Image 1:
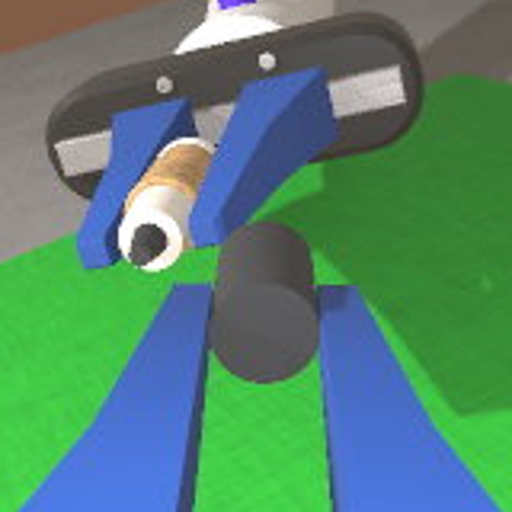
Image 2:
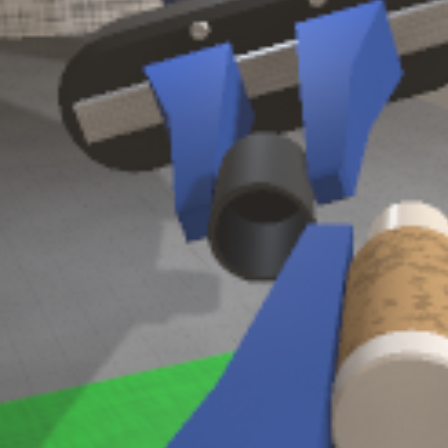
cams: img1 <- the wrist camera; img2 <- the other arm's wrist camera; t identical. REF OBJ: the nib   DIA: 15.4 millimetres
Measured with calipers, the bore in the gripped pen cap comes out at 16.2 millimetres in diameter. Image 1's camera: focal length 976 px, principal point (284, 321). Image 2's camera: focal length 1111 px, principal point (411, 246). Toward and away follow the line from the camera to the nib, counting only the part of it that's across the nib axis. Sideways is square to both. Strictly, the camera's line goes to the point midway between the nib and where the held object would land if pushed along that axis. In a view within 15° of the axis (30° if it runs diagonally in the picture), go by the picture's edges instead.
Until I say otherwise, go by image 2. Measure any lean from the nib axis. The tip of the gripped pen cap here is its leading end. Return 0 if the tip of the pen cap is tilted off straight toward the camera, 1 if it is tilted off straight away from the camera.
0
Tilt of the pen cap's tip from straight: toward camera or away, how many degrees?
Toward, 4°
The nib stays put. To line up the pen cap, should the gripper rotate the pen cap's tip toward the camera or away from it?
Rotate the tip 4° away from the camera.
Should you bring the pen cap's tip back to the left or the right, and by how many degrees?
The left, 5°
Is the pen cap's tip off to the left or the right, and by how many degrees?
The right, 5°
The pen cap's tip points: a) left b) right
b
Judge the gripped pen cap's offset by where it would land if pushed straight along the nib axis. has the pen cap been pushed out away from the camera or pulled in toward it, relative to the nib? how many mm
pushed out away from the camera, 10 mm
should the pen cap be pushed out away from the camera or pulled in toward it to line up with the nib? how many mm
pulled in toward the camera, 10 mm
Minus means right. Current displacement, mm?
25 mm
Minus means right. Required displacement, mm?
-25 mm
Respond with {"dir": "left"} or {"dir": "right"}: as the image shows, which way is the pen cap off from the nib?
{"dir": "left"}
